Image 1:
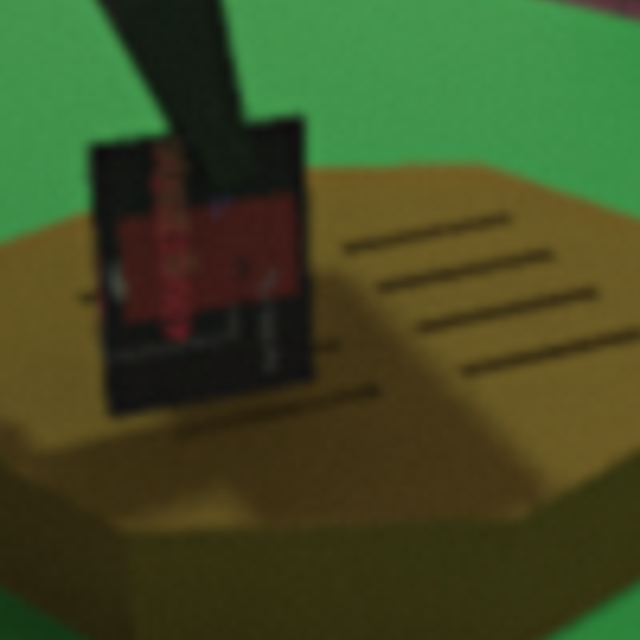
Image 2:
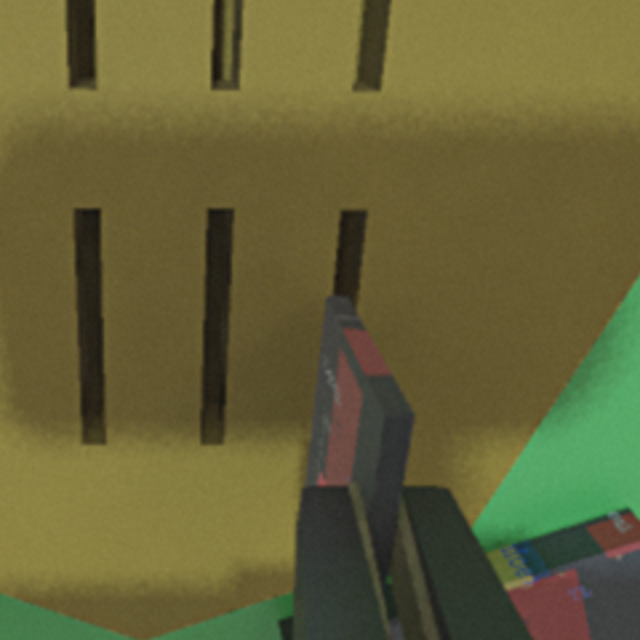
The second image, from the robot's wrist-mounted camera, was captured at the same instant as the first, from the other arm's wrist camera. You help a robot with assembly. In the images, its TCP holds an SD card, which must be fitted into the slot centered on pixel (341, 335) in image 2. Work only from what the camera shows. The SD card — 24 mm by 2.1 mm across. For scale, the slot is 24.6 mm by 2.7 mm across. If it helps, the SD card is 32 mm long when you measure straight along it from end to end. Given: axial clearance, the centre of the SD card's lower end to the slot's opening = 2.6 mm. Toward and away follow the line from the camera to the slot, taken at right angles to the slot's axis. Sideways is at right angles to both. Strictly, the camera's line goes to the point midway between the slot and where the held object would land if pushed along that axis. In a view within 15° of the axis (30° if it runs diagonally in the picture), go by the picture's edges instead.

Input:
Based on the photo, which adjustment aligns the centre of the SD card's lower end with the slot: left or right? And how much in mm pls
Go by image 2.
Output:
4.8 mm right
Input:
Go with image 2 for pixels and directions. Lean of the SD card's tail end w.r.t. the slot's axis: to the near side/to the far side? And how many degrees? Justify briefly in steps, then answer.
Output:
Leading end at [323, 412]
30 mm back along its center line: [372, 554]
If it were straight, that would be at [380, 560]
The difference has a component of 8.6 px to the near side
At about 11.07 px/mm, that's 8.6 / 11.07 = 0.8 mm
Its tail end leans asin(0.8 / 30) = 2° that way, so its leading end points to the far side
=> 2° to the near side
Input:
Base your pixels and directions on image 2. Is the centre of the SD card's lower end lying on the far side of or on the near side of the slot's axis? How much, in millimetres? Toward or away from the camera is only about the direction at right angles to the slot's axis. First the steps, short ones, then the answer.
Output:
Image 2: leading end at [323, 412], slot at [341, 335]
Image 1: leading end at [211, 398], slot at [279, 411]
Let g be the gap along the axis, d the offset away from image 2's camera, and s the offset to the right in image 2
s ≈ -4.8 mm
In image 2 it looks 6.0 mm out along the axis: 0.35 g + 0.94 d + 0.06 s = 6.0
In image 1 it looks 1.9 mm out along the axis: 0.88 g - 0.34 d - 0.32 s = 1.9
Solving: g = 2.6 mm, d = 5.7 mm
=> 5.7 mm to the far side
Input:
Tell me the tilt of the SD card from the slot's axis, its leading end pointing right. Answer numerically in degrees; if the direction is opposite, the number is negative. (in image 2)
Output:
1
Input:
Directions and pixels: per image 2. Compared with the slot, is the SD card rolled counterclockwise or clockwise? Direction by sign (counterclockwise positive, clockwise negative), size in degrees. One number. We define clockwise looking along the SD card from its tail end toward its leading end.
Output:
-1
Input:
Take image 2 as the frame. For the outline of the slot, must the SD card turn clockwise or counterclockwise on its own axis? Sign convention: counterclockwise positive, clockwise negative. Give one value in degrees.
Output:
1
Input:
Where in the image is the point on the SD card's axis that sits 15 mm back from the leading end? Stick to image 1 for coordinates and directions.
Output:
[205, 275]
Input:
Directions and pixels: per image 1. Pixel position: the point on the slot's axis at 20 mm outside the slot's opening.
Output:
[270, 251]
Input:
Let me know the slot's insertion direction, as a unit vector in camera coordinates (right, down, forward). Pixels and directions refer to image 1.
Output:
[0.00, 0.90, 0.43]
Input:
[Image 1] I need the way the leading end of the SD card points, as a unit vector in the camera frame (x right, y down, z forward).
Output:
[0.00, 0.91, 0.41]
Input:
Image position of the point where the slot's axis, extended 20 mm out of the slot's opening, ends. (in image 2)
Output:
[379, 408]
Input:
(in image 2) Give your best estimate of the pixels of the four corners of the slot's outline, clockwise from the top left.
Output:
[340, 209], [368, 209], [341, 446], [317, 446]
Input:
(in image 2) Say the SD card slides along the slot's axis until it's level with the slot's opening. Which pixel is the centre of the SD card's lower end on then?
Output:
[319, 403]
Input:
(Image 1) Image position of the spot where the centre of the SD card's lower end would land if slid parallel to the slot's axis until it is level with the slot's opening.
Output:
[213, 418]
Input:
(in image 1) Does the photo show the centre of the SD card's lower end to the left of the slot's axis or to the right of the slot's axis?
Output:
left
